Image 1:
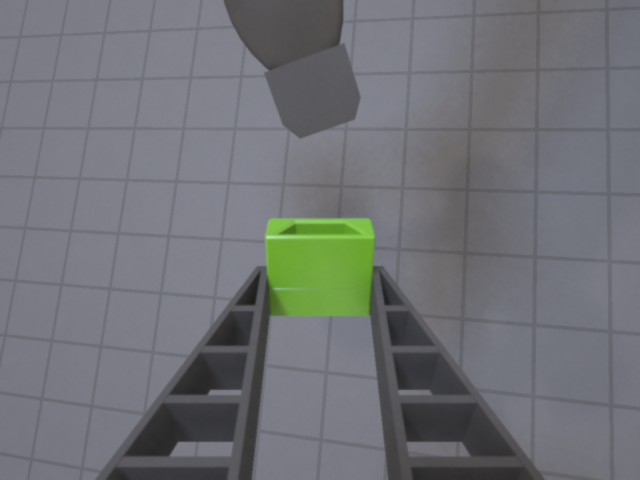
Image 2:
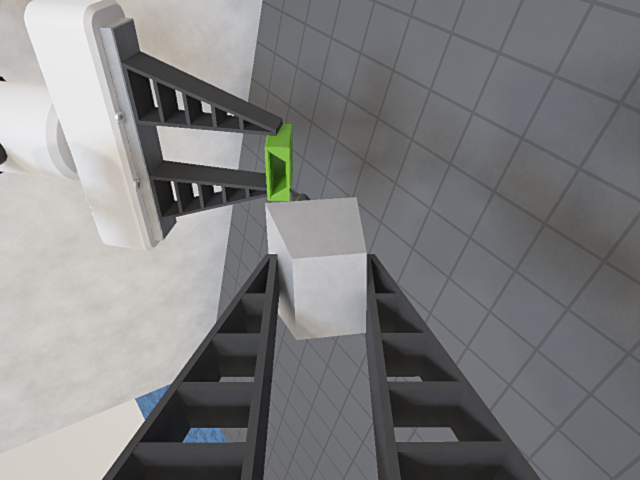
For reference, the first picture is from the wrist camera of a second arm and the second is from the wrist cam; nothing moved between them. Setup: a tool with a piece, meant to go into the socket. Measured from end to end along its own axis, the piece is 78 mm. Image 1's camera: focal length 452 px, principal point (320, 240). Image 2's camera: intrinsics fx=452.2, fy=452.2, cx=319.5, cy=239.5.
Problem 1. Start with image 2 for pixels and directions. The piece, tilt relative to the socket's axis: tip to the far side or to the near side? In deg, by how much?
20° to the far side
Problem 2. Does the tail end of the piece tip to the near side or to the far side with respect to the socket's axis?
near side
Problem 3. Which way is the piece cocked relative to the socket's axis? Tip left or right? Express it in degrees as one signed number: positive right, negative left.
-6
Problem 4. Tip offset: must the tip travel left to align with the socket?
yes
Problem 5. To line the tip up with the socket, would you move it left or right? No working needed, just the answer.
left
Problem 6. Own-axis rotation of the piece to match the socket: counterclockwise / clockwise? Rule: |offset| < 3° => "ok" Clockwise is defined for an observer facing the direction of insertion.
ok
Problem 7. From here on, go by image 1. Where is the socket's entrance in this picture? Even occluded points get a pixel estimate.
(320, 227)
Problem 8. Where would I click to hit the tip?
(327, 128)
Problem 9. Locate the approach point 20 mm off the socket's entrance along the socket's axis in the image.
(320, 148)
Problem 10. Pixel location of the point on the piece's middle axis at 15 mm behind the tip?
(306, 65)
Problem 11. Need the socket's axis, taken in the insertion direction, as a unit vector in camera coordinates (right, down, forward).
[0.00, 0.88, 0.47]
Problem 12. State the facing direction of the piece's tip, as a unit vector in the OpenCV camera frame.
[0.32, 0.89, 0.31]
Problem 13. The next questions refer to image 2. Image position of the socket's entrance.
(278, 175)
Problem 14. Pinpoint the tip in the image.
(296, 208)
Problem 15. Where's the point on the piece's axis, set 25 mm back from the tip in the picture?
(303, 228)
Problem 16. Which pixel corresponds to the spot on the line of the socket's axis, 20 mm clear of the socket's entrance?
(274, 201)
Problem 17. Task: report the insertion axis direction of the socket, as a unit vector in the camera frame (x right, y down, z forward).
[0.00, -0.62, 0.78]
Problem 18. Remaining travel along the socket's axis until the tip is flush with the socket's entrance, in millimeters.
22 mm
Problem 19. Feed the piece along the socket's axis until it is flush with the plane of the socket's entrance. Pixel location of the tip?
(298, 179)
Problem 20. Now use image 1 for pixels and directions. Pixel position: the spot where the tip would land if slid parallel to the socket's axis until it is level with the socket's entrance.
(326, 212)
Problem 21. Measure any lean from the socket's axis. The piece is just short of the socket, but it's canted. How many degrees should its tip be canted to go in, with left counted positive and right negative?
+19°
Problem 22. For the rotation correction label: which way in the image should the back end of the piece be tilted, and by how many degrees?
Right, 19°
